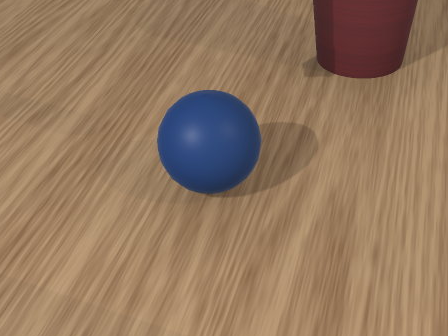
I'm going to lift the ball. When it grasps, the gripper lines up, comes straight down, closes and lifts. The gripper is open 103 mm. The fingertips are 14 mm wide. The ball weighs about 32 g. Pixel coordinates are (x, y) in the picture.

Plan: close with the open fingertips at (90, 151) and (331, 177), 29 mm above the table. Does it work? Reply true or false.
false
